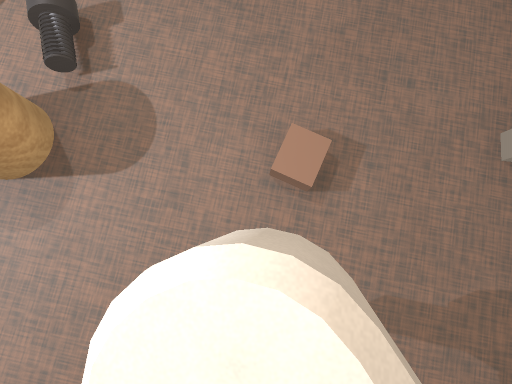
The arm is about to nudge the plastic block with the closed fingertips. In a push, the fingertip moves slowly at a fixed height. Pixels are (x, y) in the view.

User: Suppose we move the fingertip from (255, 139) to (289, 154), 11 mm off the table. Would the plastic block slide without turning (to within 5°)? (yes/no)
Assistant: yes
